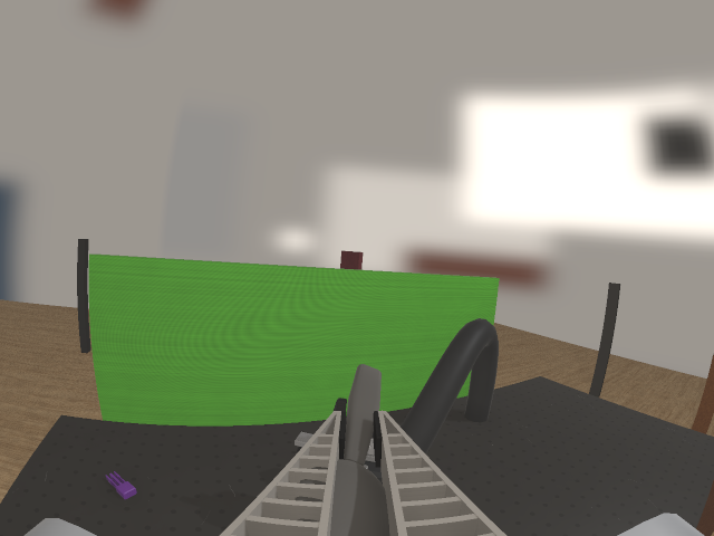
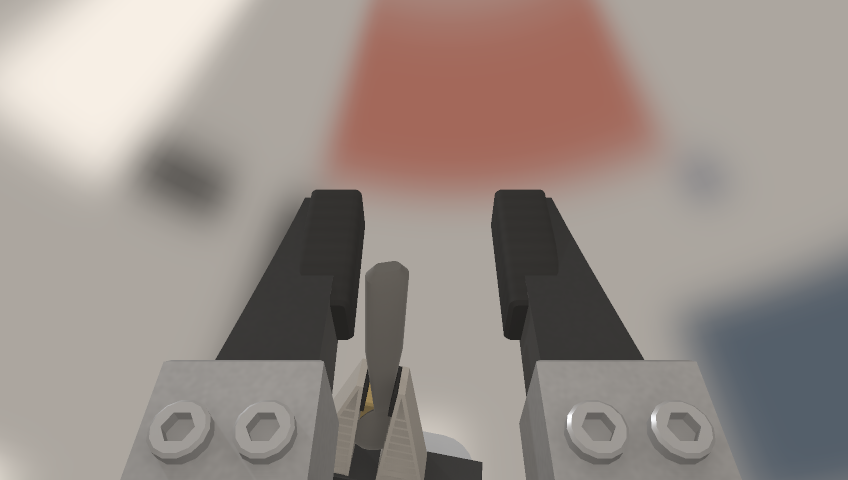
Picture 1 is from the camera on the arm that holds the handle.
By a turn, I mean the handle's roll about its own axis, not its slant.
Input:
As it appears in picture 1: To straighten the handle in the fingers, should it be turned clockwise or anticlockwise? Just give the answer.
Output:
Anticlockwise

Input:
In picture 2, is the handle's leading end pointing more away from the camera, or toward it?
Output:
Toward

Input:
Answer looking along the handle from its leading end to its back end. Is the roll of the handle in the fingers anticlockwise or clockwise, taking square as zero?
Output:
Anticlockwise

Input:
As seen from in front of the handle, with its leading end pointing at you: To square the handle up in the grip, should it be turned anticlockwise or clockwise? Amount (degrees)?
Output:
Clockwise, 22 deg
